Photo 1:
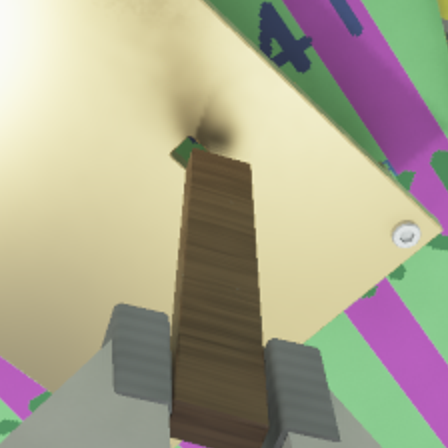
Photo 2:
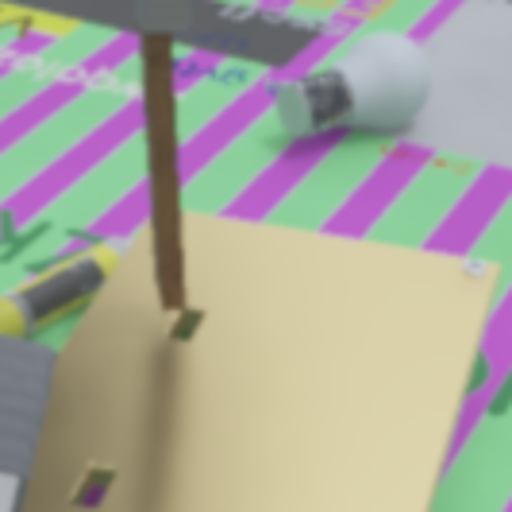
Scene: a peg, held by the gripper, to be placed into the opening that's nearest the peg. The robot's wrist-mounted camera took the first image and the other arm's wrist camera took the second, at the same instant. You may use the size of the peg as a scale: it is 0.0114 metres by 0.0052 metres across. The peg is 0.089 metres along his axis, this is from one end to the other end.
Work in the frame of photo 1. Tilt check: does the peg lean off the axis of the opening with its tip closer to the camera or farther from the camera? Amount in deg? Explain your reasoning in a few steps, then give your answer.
Tip at [218, 167]
50 mm back along its center line: [216, 283]
If it were straight, that would be at [248, 311]
The difference has a component of 32.0 px closer to the camera
At about 5.74 px/mm, that's 32.0 / 5.74 = 5.6 mm
Its tail end leans asin(5.6 / 50) = 6° that way, so its tip points farther from the camera
=> 6° farther
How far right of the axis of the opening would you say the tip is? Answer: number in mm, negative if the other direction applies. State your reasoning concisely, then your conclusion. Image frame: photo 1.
Tip at [218, 167], opening at [201, 164]
Gap along the axis ≈ 6.8 mm
Pushed straight in, it lands at [215, 152]
Its miss has a component of 15.8 px right
Scale that way ≈ 5.23 px/mm
Offset = 15.8 / 5.23 = 3.0 mm
=> +3.0
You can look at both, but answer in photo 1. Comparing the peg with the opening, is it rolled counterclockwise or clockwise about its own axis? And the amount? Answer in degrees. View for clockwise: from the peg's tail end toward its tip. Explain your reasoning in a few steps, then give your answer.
Across its tip, its midline runs from [188, 159] to [247, 175]
Matched to the opening, that would run from [196, 147] to [239, 187]
So it's rolled about 28° counterclockwise
=> 28° counterclockwise
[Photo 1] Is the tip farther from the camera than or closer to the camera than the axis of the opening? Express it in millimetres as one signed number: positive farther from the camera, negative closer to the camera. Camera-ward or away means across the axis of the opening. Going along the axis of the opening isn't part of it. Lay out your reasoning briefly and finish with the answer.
Photo 1: tip at [218, 167], opening at [201, 164]
Photo 2: tip at [170, 294], opening at [185, 324]
Let g be the gap along the axis, d the offset away from photo 1's camera, and s the offset to the right in photo 1
s ≈ 3.0 mm
In photo 1 it looks 1.2 mm out along the axis: 0.43 g + 0.9 d - 0.02 s = 1.2
In photo 2 it looks 6.4 mm out along the axis: 0.83 g + 0.34 d + 0.44 s = 6.4
Solving: g = 6.9 mm, d = -1.9 mm
=> -1.9
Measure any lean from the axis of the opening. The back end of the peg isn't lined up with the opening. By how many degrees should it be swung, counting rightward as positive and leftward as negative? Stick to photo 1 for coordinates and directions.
+4°
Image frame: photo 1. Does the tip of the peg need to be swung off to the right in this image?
No.
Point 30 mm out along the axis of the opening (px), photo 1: [214, 238]
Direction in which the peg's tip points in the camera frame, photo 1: [0.12, -0.46, 0.88]
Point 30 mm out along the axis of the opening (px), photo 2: [186, 202]
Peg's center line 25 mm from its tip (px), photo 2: [164, 199]
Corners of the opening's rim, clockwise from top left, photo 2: [182, 307], [205, 311], [189, 341], [165, 336]
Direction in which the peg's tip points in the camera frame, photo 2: [0.03, 0.71, 0.71]
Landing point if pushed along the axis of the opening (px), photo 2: [170, 320]
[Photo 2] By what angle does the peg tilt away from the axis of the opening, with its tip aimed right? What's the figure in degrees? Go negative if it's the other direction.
+2
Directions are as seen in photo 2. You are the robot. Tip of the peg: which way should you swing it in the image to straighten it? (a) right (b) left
b
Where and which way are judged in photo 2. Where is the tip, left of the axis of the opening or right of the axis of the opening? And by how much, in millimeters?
3.3 mm left
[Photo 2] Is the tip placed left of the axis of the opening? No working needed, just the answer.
Yes
